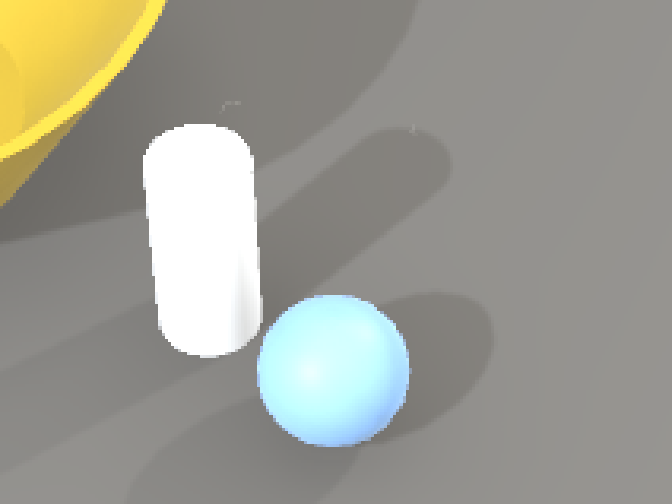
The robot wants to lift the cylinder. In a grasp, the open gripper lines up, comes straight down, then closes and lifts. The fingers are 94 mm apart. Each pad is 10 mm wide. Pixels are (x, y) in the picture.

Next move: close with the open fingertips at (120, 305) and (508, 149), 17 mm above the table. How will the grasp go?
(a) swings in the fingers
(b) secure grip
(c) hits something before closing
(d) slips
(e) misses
b
